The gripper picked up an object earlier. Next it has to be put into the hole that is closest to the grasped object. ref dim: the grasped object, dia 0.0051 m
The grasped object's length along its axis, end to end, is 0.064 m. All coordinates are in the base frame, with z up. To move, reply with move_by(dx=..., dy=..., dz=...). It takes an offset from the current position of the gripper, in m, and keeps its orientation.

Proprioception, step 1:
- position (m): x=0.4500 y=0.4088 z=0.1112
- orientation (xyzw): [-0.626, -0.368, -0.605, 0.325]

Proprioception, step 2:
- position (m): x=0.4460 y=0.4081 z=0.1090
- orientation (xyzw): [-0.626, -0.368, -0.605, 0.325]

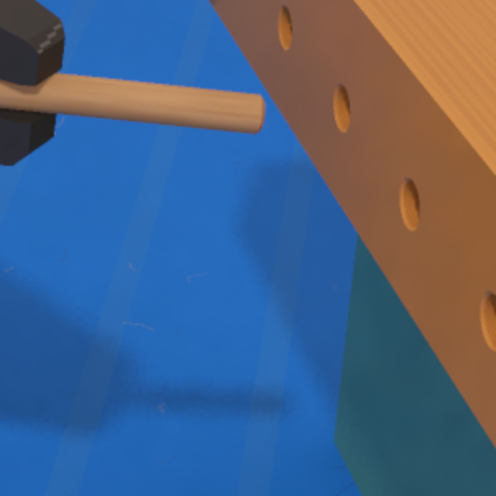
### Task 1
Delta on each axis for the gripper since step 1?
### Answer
x=-0.0040 y=-0.0007 z=-0.0022
